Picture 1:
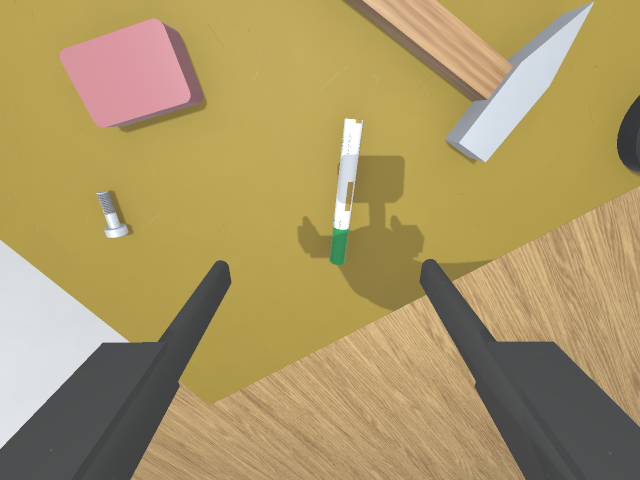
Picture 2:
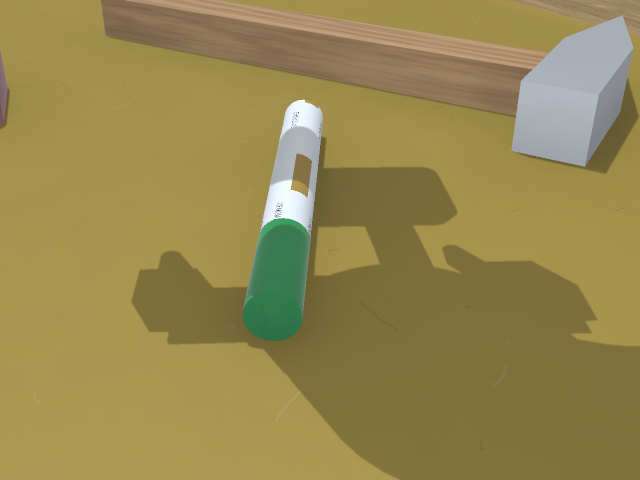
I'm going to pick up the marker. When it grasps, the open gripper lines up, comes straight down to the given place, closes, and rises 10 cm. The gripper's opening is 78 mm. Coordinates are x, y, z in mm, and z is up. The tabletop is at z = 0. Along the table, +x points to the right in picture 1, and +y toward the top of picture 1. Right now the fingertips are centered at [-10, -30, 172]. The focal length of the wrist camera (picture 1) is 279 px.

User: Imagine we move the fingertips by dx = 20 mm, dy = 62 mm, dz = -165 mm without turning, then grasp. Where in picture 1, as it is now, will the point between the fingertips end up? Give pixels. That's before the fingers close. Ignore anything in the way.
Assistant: [347, 110]

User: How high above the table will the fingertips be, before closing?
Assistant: 7 mm

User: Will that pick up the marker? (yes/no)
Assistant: no

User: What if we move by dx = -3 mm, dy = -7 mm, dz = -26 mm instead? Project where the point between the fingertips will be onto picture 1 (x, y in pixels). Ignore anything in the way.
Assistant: [318, 257]

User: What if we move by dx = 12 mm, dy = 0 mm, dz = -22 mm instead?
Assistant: [349, 248]

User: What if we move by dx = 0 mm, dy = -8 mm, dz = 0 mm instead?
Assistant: [324, 289]

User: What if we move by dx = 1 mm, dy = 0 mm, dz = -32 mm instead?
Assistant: [326, 240]
